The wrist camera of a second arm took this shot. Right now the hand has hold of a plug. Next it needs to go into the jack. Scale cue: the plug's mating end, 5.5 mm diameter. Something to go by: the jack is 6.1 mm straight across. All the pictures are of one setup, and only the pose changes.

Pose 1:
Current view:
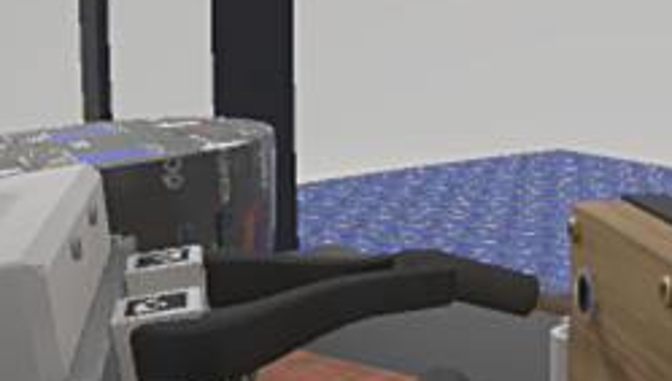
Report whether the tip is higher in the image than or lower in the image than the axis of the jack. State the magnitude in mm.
Lower, 2.4 mm
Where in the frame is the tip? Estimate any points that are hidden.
x=567, y=306

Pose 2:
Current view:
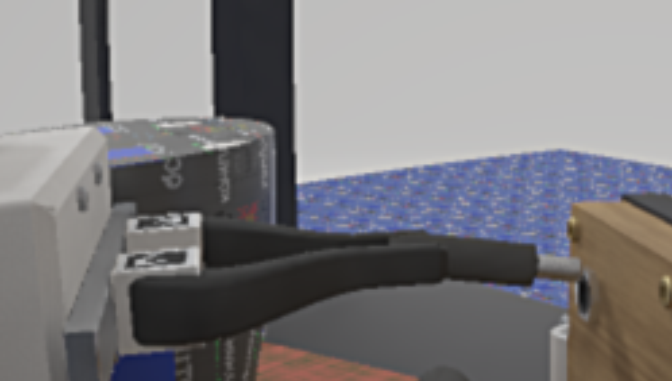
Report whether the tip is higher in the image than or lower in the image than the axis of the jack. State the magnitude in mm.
Higher, 5.2 mm
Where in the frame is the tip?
x=581, y=271

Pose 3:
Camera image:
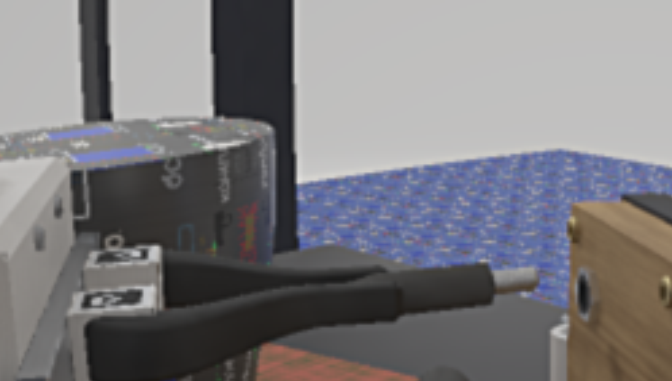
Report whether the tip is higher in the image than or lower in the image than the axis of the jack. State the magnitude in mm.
Higher, 4.2 mm
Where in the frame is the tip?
x=537, y=278

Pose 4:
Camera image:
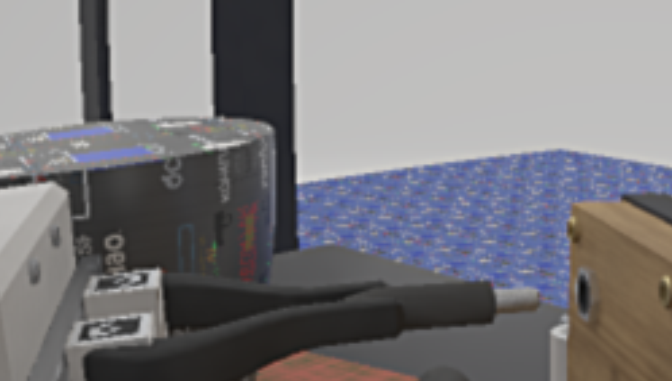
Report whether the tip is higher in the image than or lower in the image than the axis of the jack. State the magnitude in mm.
Lower, 0.5 mm
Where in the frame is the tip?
x=538, y=299

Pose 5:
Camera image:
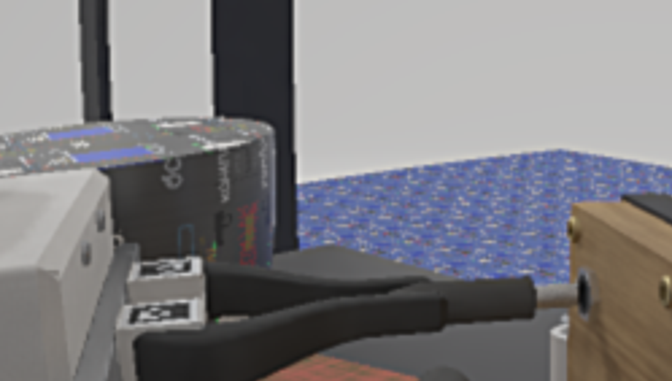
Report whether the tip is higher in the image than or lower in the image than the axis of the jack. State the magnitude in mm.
0.0 mm
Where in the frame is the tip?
x=577, y=294

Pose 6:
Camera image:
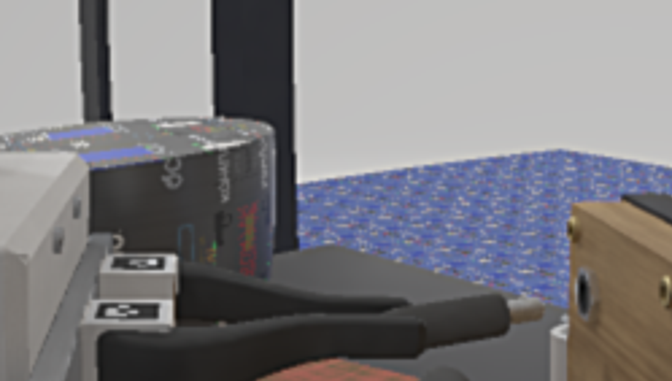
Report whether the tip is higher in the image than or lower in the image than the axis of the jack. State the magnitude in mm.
Lower, 2.5 mm
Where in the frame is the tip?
x=540, y=308

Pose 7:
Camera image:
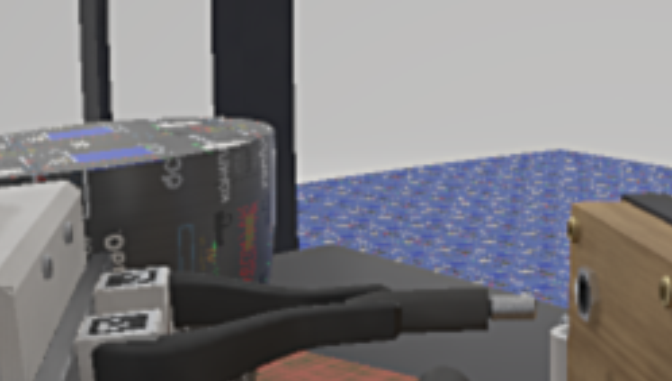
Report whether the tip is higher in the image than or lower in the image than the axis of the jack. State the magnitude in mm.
Lower, 2.3 mm
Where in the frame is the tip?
x=537, y=307
